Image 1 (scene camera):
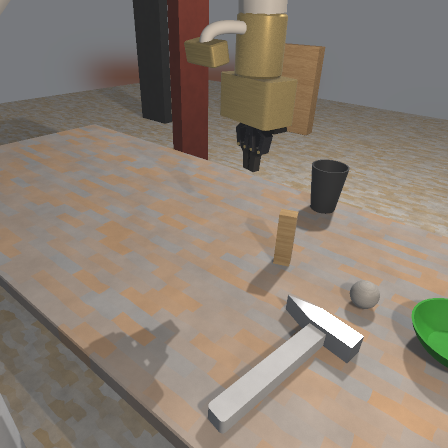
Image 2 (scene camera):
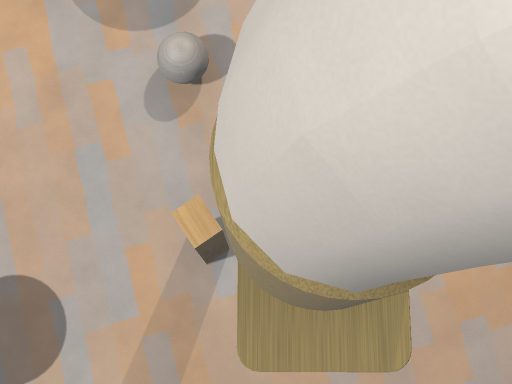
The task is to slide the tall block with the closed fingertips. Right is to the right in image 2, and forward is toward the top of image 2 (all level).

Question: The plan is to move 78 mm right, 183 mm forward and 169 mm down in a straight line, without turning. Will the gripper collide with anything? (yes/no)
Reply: yes
